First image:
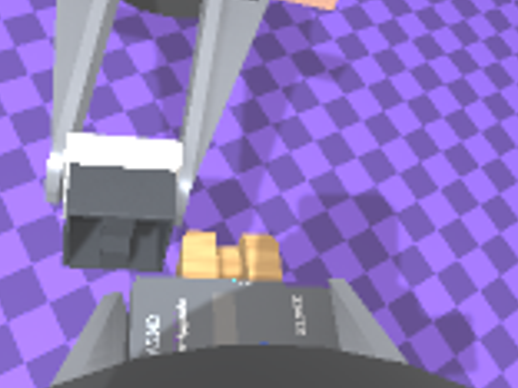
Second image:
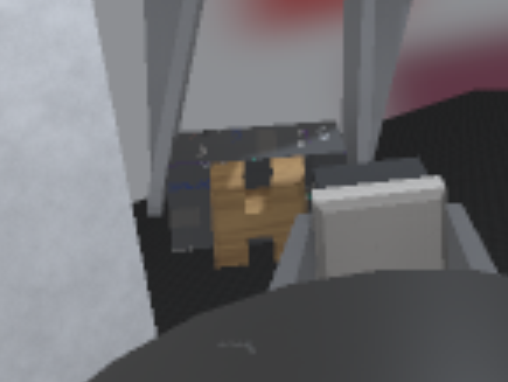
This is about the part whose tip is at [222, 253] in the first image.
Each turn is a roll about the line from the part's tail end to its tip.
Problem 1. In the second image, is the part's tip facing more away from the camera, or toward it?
toward
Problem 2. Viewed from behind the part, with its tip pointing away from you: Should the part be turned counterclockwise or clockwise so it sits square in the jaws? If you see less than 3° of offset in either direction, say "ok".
counterclockwise
